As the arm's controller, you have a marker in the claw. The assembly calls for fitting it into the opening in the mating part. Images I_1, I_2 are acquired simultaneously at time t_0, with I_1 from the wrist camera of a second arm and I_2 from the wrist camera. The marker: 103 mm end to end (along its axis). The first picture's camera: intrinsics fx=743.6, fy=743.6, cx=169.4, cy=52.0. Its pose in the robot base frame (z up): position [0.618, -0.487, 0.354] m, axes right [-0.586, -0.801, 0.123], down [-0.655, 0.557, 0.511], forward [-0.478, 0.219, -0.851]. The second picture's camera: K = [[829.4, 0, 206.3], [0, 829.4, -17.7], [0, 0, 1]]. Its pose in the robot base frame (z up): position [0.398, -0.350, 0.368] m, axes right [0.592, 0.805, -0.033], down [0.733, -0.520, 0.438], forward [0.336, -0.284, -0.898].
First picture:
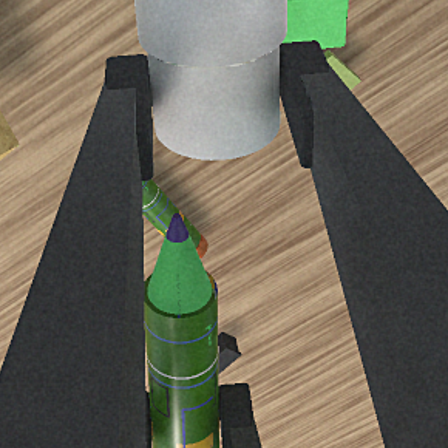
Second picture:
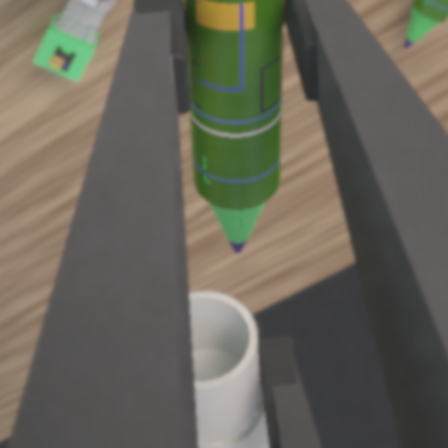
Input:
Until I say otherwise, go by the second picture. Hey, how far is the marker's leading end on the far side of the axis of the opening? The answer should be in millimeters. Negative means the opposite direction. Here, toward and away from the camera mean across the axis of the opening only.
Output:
2
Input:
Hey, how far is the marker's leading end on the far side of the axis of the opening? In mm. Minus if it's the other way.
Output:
2
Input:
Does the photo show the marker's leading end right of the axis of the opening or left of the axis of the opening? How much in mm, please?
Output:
right, 10 mm
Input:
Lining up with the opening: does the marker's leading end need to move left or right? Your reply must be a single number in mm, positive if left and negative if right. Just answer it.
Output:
10
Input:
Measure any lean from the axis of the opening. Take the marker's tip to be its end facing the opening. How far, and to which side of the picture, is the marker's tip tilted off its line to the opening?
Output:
2° to the left
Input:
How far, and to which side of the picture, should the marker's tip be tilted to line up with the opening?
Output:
2° to the right
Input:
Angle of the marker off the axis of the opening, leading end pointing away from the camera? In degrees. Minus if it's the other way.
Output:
2
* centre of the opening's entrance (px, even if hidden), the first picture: [216, 122]
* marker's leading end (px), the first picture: [176, 215]
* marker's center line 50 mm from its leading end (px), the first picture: [183, 369]
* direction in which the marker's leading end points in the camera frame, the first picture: [-0.04, -0.90, -0.43]
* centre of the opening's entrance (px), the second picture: [201, 337]
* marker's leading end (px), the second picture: [237, 250]
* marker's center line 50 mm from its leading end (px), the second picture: [234, 74]
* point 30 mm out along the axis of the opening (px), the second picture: [191, 248]
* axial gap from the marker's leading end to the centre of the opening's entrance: 26 mm
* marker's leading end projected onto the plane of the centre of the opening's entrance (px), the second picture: [243, 326]
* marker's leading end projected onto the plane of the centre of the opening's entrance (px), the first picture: [168, 122]
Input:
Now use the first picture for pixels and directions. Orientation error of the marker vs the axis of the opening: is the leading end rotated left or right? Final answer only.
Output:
right
